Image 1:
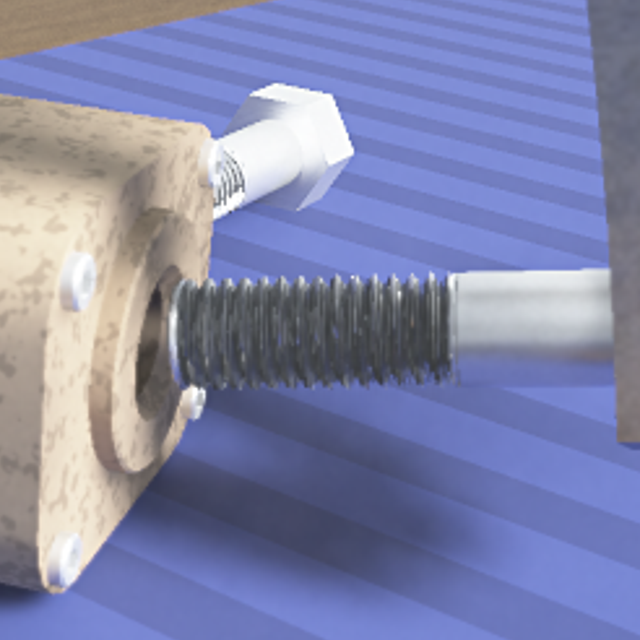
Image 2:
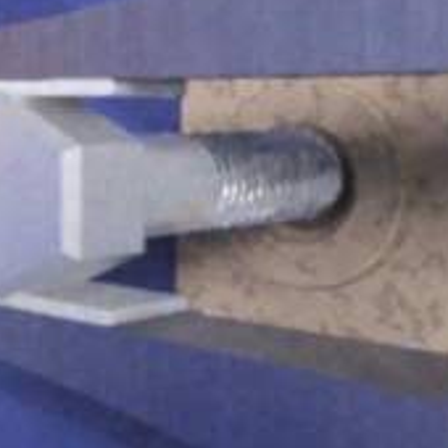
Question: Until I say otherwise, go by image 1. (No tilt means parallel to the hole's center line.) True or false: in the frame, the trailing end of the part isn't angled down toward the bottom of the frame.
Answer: True

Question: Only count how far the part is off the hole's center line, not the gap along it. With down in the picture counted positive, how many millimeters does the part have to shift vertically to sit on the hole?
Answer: 1.2 mm

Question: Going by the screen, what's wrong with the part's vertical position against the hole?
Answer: It's high

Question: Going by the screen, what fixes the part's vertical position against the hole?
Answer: Bring it lower

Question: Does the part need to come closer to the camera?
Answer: No.
